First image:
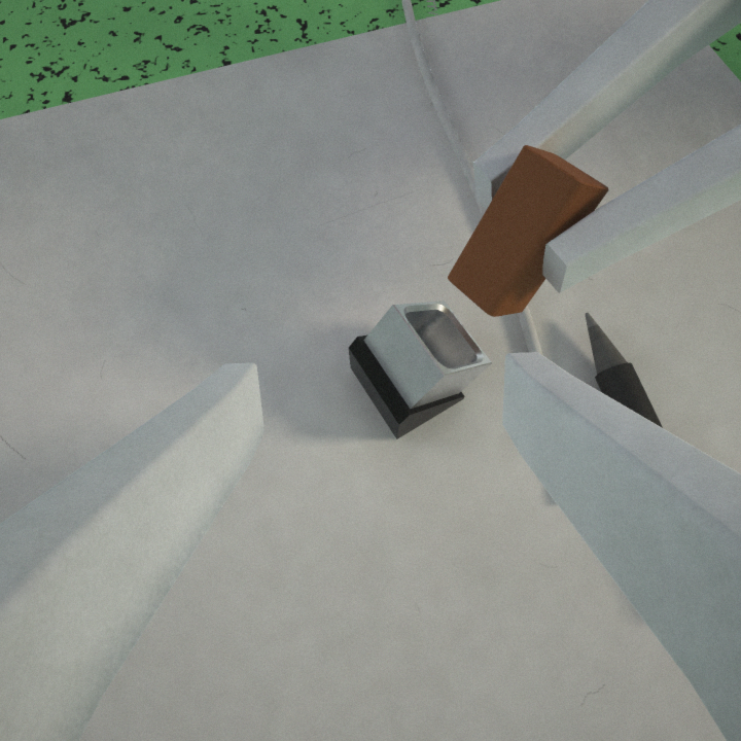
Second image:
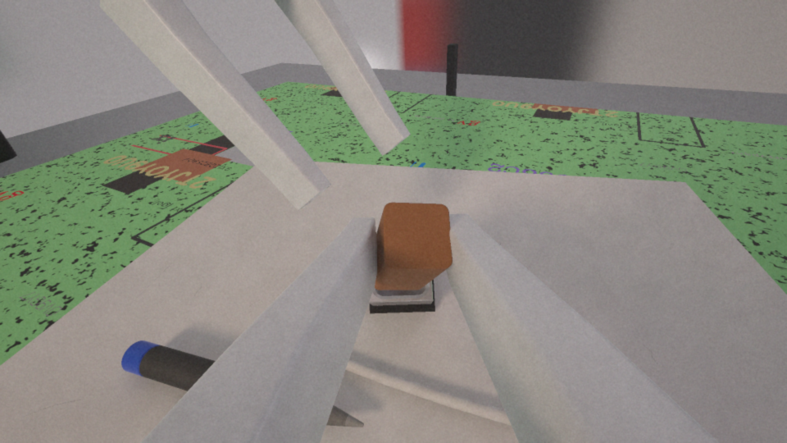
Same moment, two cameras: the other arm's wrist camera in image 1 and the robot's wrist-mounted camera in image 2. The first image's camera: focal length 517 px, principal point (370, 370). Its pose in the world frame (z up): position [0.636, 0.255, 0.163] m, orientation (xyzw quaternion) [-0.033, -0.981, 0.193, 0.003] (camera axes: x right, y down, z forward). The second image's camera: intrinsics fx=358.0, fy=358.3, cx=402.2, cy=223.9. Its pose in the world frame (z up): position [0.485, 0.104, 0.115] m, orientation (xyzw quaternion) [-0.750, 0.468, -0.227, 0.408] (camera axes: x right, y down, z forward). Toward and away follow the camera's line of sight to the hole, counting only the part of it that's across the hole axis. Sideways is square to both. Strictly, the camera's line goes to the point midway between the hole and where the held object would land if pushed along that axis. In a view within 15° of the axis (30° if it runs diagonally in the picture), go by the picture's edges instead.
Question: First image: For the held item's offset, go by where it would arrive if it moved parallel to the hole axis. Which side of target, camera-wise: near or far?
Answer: Far.

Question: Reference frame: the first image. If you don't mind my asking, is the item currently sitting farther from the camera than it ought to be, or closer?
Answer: farther

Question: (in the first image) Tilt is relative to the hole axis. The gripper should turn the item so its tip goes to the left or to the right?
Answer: So the tip goes to the left.

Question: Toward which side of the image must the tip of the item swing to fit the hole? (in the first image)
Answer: Left

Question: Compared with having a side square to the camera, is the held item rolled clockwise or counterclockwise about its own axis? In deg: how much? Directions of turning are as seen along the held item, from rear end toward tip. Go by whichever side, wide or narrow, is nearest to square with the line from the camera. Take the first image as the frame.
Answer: clockwise, 24.1 deg

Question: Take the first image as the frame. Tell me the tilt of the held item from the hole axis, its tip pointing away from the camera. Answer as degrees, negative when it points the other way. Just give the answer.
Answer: -2.2

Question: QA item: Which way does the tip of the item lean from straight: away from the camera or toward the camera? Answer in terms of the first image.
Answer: The tip leans 2.2° toward the camera.
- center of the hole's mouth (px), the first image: (444, 334)
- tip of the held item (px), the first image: (484, 295)
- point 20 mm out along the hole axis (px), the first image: (480, 296)
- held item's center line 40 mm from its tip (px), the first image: (554, 187)
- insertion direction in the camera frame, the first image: [-0.53, 0.60, 0.60]
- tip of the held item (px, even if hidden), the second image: (398, 264)
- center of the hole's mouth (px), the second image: (399, 269)
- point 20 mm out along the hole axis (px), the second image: (398, 261)
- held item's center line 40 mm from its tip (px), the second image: (414, 239)
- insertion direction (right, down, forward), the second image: [0.03, 0.29, 0.96]
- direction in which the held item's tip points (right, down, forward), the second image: [-0.15, 0.32, 0.93]
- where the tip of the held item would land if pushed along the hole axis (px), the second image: (399, 272)
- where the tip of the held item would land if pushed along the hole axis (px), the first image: (447, 334)

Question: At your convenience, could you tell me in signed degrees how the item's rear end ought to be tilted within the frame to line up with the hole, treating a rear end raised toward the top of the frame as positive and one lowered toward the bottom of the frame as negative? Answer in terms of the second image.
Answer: -1.9°

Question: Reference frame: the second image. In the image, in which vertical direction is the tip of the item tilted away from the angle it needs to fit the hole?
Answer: Down
